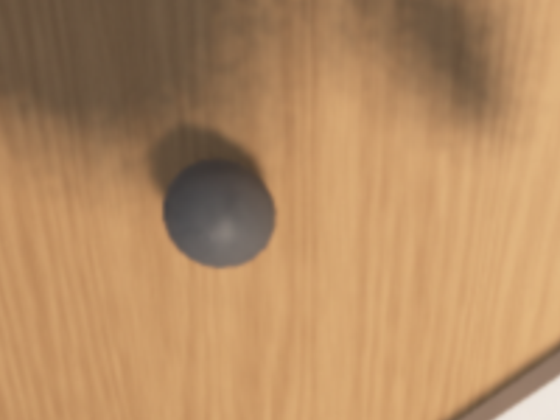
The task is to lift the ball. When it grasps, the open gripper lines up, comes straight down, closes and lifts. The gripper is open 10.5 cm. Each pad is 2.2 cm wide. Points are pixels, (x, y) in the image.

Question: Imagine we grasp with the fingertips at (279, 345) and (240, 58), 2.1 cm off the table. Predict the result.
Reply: It's held firmly, and lifts cleanly.
